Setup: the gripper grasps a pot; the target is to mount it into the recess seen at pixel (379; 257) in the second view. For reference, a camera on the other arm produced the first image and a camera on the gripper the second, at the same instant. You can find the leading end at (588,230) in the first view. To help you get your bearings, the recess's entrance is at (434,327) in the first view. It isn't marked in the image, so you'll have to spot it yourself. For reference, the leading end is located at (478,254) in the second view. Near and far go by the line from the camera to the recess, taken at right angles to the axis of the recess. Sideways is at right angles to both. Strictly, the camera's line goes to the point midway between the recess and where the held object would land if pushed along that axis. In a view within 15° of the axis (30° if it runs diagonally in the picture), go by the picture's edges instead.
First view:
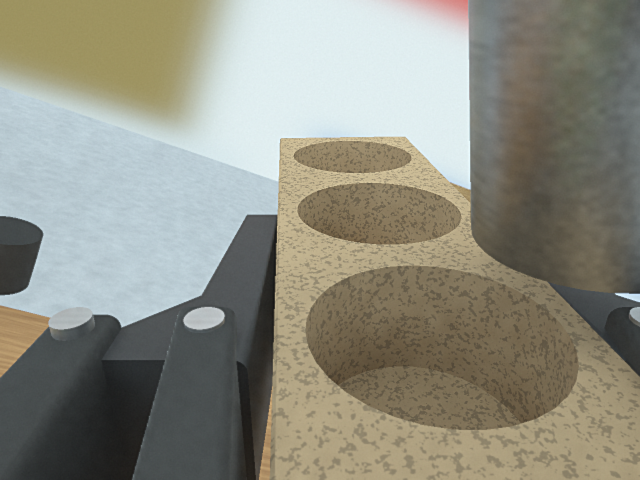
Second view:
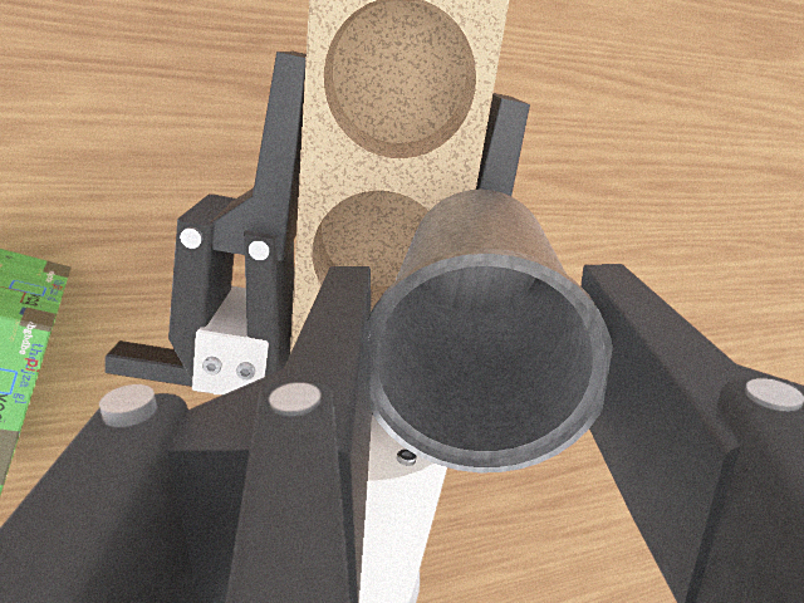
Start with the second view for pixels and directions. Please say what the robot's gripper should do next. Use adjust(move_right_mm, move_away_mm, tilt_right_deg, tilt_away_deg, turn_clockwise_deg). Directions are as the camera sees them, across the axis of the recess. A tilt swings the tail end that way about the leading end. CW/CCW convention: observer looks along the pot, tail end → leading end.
adjust(-21.6, 0.7, 6, 1, 0)
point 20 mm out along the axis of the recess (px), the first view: (455,166)
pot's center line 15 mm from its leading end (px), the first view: (608,111)
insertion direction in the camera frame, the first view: [0.00, 0.90, 0.43]
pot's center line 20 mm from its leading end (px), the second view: (479,292)
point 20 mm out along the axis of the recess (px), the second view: (377,291)
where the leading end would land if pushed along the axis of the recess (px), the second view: (473,240)
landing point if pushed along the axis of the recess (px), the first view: (571,293)
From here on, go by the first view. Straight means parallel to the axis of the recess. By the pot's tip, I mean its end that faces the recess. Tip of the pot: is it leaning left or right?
Right.
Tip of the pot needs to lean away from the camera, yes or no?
No
